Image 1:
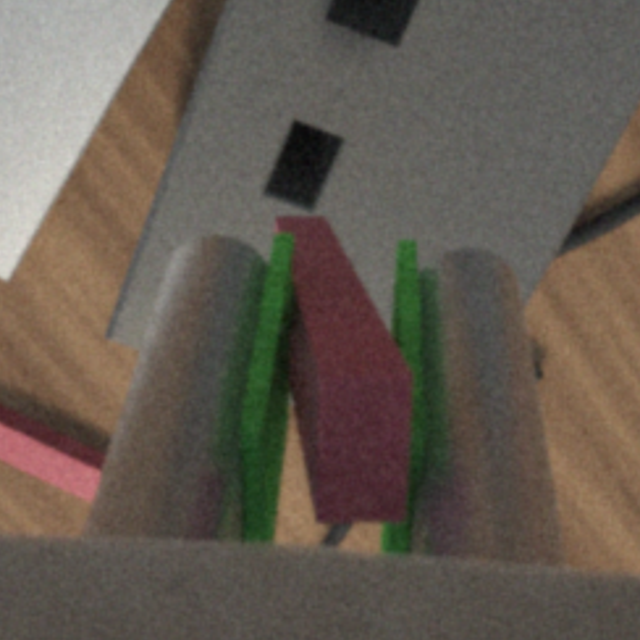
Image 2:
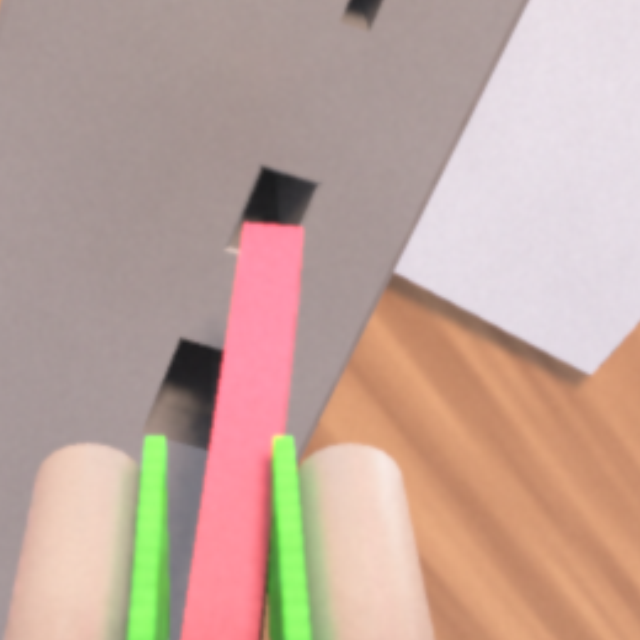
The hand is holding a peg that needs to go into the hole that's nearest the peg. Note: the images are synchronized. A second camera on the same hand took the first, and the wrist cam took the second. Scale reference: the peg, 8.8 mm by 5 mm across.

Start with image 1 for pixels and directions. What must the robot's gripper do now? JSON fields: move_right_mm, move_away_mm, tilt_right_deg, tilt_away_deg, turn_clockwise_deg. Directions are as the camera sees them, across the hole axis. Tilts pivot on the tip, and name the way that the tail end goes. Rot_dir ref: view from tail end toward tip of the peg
{"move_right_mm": -0.9, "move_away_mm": -3.4, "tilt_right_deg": -5, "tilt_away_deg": 21, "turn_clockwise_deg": 20}
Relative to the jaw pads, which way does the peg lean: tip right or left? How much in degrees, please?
left, 7°
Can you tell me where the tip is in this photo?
(299, 258)
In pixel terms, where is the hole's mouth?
(303, 166)
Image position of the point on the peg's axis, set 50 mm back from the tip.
(358, 435)
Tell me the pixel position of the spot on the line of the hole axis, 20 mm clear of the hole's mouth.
(288, 262)
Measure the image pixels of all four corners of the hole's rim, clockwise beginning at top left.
(294, 120), (344, 139), (312, 210), (263, 192)
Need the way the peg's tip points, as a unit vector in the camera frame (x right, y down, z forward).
[-0.09, -0.07, 0.99]
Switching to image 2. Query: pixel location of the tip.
(273, 256)
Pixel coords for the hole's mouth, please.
(272, 217)
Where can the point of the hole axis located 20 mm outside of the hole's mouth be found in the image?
(281, 328)
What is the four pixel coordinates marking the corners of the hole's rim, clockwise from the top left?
(262, 167), (318, 185), (283, 265), (228, 248)
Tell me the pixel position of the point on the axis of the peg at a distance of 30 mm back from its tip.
(232, 572)
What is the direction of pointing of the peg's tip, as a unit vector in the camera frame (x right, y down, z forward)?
[0.13, -0.76, 0.63]
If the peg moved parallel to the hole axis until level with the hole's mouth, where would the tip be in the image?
(267, 186)
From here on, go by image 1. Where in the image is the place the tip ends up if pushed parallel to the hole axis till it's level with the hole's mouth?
(307, 194)
